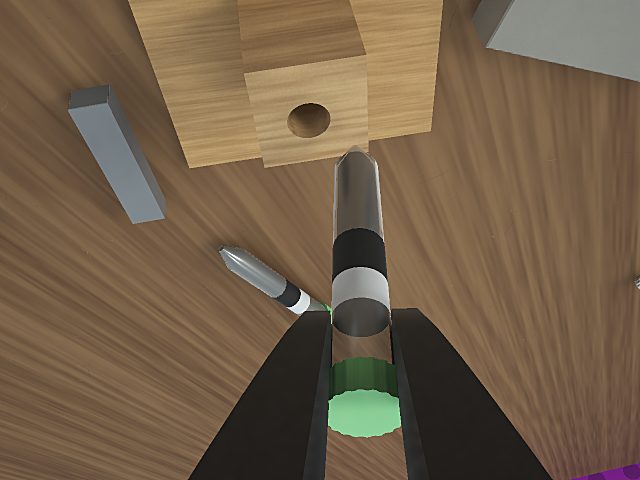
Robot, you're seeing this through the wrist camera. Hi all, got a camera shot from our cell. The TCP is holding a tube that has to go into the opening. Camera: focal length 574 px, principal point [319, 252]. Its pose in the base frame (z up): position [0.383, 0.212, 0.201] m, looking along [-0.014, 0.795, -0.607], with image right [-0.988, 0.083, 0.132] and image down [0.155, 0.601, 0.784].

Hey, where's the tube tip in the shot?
[355, 149]
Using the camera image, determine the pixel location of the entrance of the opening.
[308, 121]
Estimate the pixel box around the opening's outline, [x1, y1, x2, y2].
[287, 103, 330, 138]
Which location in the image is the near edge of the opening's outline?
[304, 103]
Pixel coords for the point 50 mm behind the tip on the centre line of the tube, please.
[358, 249]
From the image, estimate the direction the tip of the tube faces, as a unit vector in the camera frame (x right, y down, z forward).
[0.03, -0.66, 0.75]
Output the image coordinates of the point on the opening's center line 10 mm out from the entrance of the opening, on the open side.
[312, 141]
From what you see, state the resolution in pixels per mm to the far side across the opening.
2.4
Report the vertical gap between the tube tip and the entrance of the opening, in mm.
10.3 mm
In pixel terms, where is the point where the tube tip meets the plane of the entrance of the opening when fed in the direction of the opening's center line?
[350, 129]
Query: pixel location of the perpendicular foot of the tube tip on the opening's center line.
[312, 141]
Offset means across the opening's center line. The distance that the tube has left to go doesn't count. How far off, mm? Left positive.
-13.1 mm
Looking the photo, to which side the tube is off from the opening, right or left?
Right
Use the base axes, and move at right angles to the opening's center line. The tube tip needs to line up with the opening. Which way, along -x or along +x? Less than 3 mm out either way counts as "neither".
+x
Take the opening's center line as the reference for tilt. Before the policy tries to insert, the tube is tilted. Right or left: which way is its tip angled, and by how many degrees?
Right, 7 degrees
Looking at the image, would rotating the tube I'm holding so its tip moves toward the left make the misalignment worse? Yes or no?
No
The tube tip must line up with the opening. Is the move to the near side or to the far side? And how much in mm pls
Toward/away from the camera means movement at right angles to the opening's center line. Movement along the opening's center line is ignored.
Near side, 7.6 mm
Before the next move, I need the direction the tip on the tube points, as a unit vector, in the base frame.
[-0.14, 0.20, -0.97]
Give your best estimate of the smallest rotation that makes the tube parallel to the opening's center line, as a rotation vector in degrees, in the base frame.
[-11, -8, 0]
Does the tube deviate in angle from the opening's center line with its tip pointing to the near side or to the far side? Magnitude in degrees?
Far side, 12°
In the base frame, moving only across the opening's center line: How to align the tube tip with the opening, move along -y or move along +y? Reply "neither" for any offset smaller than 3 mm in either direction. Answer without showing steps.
-y
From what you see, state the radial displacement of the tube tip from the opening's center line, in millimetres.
15.1 mm
